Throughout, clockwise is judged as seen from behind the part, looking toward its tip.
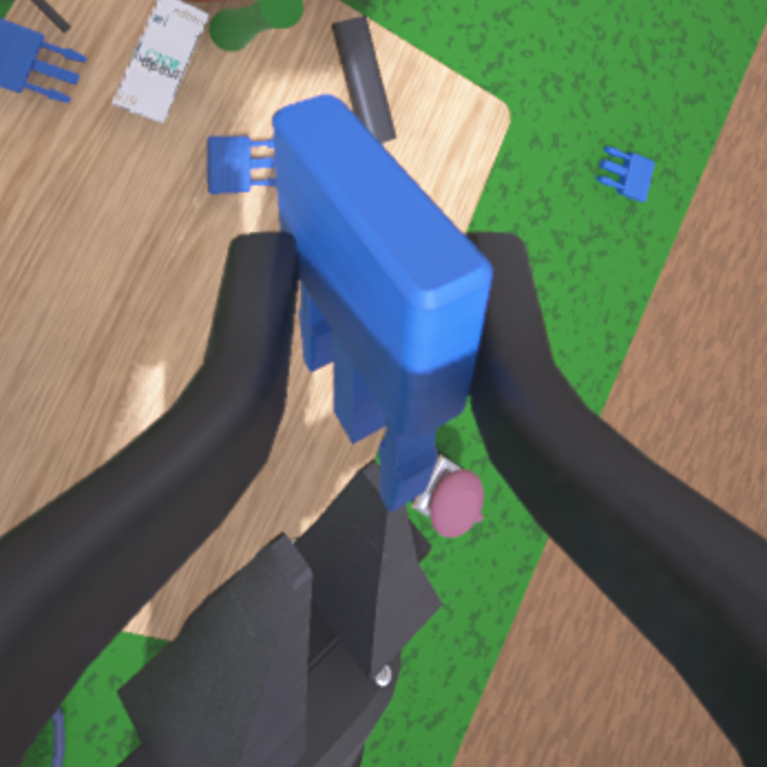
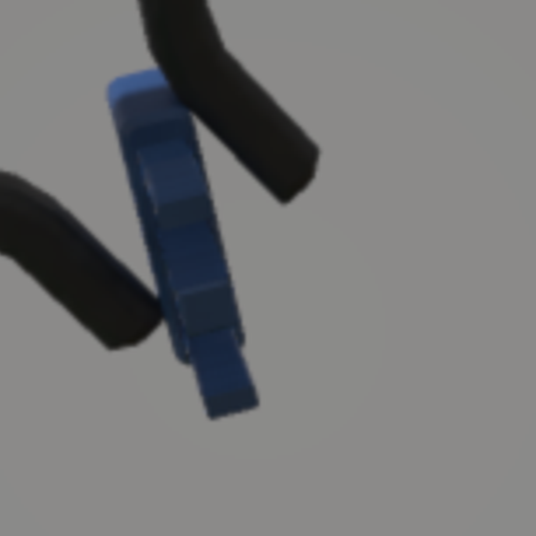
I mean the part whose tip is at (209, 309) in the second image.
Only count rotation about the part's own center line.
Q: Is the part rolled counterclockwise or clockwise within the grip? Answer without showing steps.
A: Counterclockwise
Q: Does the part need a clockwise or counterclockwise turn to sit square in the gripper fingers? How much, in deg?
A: 30 degrees clockwise
